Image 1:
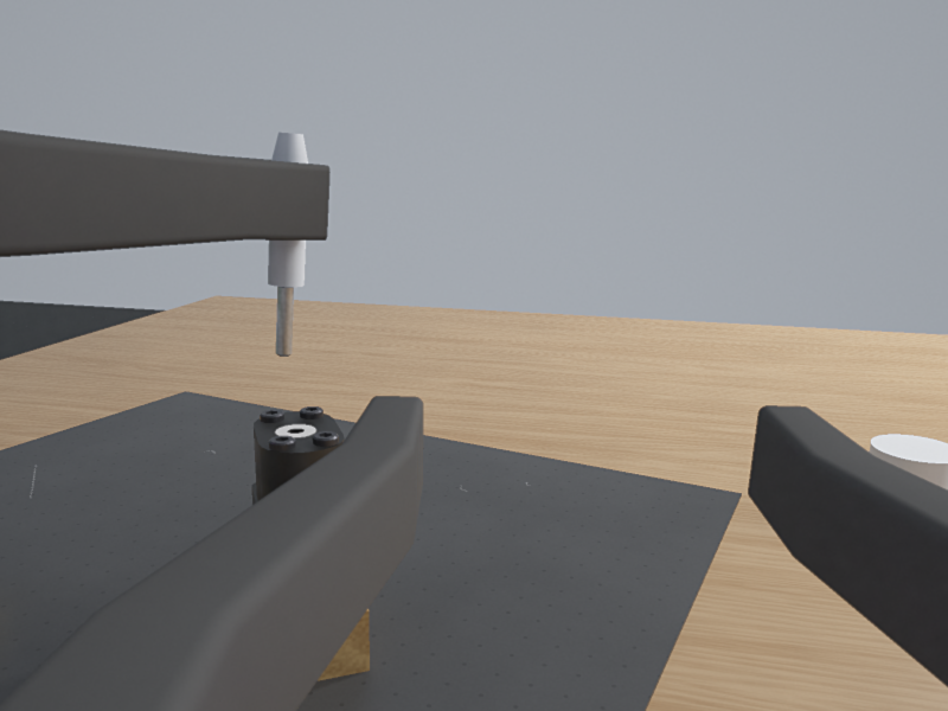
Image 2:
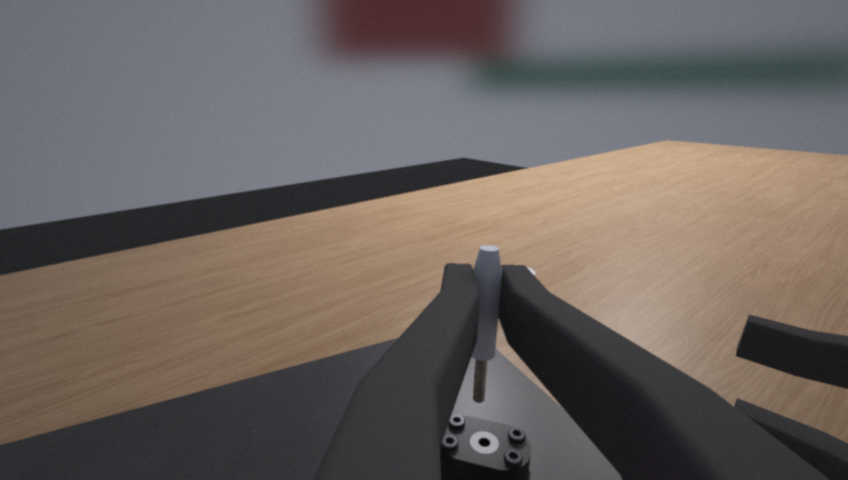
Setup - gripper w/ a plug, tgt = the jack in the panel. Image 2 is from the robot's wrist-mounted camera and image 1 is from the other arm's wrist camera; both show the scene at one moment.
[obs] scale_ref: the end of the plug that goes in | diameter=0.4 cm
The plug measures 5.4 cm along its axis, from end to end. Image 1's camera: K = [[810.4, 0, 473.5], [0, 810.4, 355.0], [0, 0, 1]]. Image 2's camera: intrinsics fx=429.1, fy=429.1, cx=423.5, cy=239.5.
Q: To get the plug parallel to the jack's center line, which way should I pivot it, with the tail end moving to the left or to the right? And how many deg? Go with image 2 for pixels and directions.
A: Left, 1°
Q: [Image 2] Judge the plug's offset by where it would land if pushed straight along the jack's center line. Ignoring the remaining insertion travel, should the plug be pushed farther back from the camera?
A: Yes.
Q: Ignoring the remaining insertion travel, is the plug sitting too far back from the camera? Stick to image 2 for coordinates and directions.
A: No.
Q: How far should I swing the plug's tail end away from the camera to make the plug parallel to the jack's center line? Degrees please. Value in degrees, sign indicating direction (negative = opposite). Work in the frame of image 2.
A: -4
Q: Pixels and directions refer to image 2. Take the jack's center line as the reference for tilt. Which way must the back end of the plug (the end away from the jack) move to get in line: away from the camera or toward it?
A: Toward it
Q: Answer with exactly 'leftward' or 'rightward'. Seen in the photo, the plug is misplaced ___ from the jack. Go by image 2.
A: leftward
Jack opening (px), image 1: [295, 431]
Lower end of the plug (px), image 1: [283, 355]
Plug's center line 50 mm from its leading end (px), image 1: [290, 150]
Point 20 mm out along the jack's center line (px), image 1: [293, 354]
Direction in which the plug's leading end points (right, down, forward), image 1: [-0.08, 0.97, 0.22]
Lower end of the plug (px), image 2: [478, 400]
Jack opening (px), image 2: [484, 442]
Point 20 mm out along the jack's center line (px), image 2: [486, 396]
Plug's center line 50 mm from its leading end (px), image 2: [488, 260]
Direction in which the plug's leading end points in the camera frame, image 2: [-0.02, 0.96, 0.28]
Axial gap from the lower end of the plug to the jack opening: 19.4 mm
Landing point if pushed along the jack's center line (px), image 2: [476, 445]
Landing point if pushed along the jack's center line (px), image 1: [286, 429]
